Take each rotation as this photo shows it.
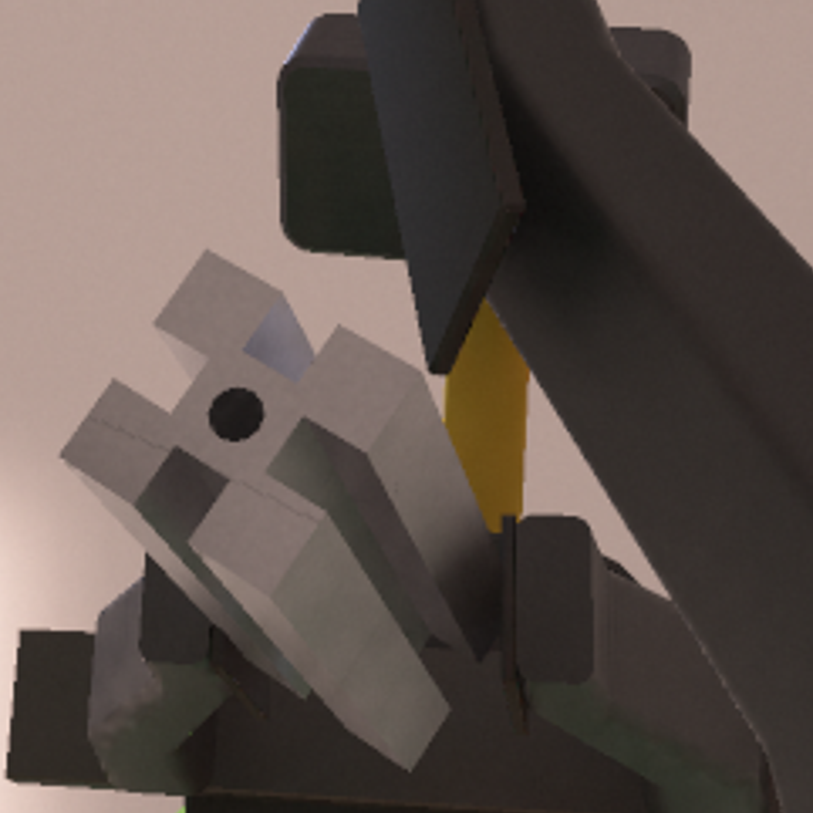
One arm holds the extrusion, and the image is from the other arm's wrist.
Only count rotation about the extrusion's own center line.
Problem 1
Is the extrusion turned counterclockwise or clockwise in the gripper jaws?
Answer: Clockwise
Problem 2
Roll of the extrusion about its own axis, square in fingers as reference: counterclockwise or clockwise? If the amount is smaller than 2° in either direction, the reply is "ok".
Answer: Clockwise
